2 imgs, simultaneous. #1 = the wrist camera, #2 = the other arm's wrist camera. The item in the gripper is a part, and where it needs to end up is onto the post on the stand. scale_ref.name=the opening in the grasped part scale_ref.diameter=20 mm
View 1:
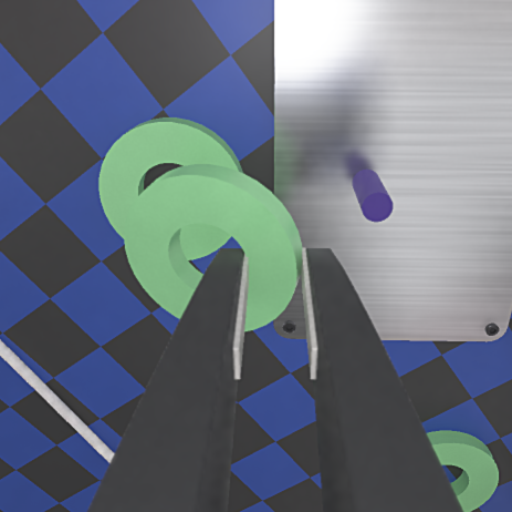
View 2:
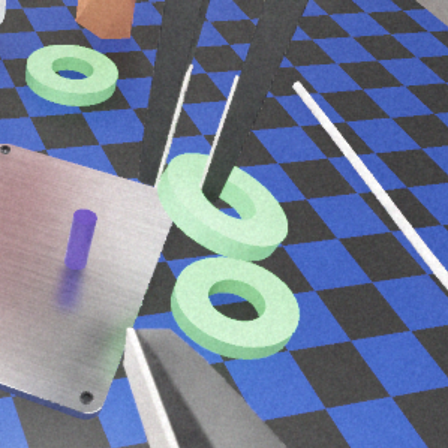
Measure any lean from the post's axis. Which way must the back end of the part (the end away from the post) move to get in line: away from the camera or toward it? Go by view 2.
Toward it

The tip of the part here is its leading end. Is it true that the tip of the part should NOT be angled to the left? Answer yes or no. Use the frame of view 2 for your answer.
yes

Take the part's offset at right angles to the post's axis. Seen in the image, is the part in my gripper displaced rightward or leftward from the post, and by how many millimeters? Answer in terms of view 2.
Rightward, 40.8 mm
